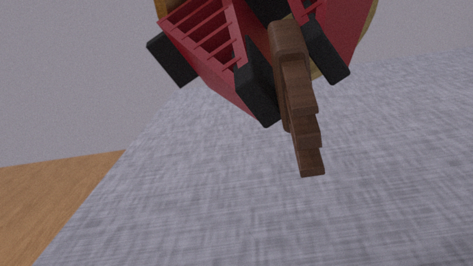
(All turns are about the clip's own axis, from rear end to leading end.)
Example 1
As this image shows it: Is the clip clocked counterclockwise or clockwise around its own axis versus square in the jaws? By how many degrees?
Clockwise, 27°
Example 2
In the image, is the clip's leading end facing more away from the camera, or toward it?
Toward
